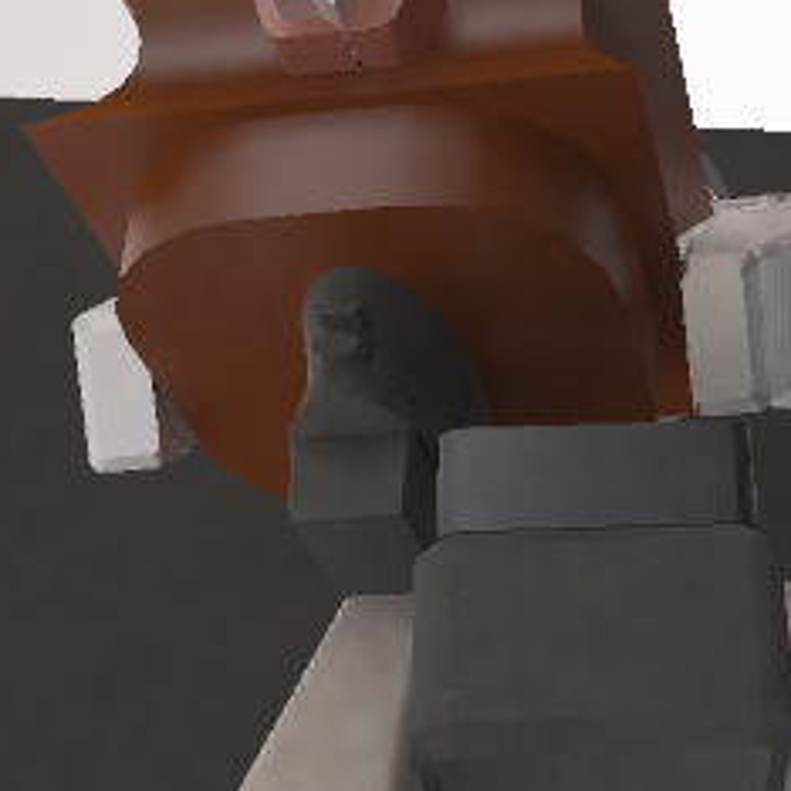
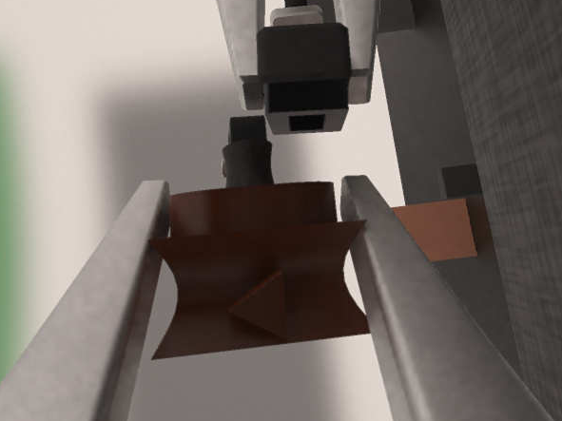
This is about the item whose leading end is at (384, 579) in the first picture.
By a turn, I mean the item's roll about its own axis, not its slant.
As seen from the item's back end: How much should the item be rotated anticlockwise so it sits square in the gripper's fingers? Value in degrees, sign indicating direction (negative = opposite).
4
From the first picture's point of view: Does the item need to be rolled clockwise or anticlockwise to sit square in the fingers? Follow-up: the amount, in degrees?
Clockwise, 4°
